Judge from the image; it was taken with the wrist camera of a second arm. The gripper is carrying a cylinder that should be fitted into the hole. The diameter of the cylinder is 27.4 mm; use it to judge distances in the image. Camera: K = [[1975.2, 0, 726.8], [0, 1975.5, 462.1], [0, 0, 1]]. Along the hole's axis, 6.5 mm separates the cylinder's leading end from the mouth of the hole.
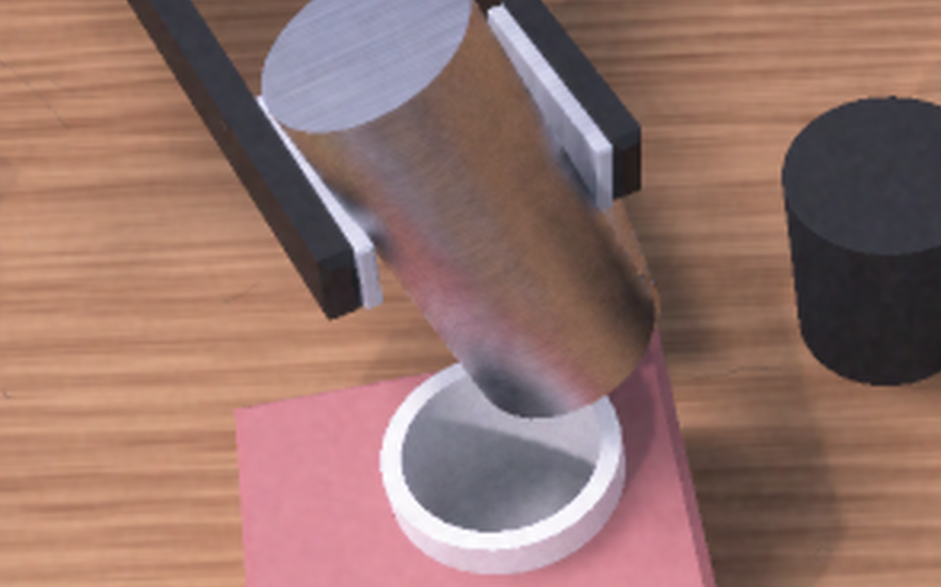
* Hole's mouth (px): [500, 447]
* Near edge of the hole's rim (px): [518, 529]
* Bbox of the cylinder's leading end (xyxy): [475, 260, 655, 418]
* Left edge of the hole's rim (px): [401, 469]
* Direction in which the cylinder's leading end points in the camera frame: [0.34, 0.55, 0.76]
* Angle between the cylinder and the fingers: 78°
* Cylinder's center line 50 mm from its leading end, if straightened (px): [512, 76]
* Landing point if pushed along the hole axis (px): [569, 366]
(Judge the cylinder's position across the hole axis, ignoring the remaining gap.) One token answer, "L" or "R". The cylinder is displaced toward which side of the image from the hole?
R
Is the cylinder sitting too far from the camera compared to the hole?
Yes
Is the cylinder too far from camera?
Yes
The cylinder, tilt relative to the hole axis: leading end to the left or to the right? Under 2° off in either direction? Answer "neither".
Right
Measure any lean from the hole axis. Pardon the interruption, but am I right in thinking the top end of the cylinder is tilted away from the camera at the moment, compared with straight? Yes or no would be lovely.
Yes
